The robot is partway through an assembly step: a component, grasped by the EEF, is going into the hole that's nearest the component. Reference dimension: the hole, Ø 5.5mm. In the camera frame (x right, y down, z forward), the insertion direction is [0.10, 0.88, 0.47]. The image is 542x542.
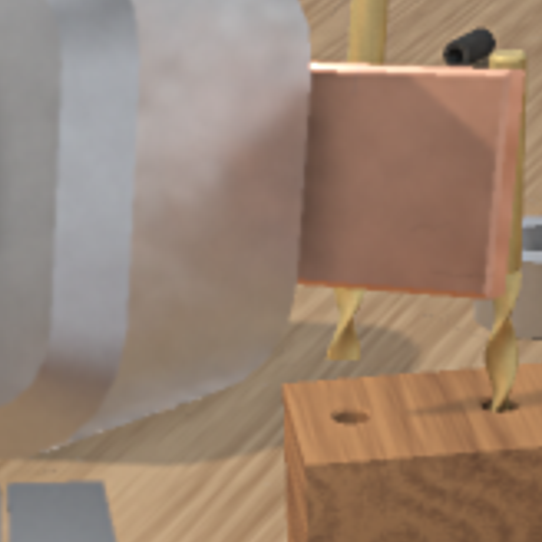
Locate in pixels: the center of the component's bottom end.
x=343, y=358
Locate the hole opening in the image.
x=351, y=415
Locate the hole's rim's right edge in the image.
x=370, y=414
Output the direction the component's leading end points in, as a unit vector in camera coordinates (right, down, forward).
[0.01, 0.90, 0.43]
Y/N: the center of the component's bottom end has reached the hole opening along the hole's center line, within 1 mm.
No
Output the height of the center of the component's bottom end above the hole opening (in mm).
10.5 mm
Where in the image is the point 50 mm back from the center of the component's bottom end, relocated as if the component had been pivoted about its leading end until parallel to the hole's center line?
x=338, y=23
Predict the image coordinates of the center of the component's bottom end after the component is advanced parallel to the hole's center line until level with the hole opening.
x=344, y=422
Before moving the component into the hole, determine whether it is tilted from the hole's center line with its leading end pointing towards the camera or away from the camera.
Towards
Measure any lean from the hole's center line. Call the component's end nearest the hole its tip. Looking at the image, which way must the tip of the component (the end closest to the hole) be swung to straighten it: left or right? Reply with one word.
right
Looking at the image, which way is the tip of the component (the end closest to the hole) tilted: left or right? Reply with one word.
left
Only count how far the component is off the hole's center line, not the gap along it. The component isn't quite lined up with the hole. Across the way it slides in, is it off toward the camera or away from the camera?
toward
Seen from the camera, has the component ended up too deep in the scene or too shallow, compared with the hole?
Too shallow
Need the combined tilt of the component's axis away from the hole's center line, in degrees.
6°
